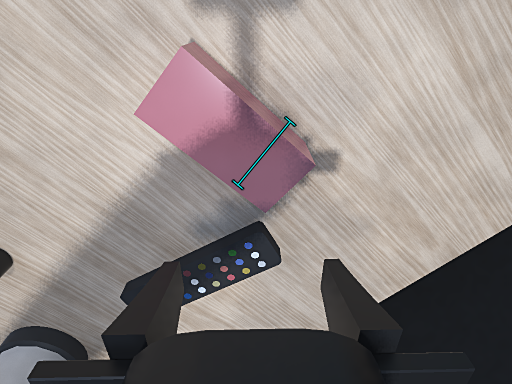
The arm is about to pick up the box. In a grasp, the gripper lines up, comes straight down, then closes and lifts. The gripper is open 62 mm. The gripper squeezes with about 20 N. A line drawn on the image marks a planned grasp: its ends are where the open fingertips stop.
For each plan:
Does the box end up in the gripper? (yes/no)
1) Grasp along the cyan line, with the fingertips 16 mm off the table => yes
